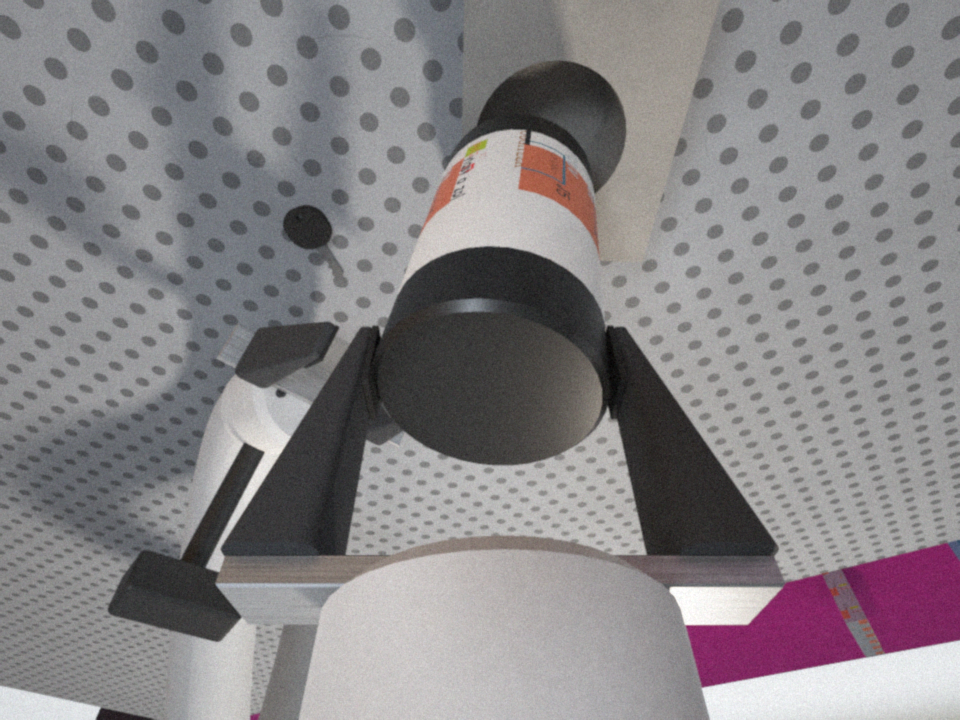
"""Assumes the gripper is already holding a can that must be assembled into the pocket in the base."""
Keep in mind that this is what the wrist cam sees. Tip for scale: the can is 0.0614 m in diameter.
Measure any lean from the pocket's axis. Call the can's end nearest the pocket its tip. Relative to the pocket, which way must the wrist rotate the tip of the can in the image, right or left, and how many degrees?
Left, 7 degrees
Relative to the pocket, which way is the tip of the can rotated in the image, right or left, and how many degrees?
Right, 7 degrees
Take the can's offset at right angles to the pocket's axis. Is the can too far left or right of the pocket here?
left
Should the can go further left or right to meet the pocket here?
right
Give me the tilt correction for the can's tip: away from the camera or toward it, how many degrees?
Toward the camera, 2°
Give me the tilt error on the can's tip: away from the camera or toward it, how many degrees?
Away from the camera, 2°
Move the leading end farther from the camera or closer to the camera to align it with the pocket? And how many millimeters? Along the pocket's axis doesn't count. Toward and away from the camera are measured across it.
closer, 9.6 mm
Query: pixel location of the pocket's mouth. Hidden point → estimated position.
[549, 144]
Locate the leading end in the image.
[517, 189]
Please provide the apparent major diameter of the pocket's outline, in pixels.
159 px
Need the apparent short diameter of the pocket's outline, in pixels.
144 px
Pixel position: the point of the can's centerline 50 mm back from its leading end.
[508, 254]
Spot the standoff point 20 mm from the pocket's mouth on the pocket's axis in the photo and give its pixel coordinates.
[555, 164]
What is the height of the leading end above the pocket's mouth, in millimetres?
12.7 mm
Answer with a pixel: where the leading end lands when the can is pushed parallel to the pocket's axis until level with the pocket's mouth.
[515, 175]
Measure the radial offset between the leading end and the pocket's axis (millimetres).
19.1 mm
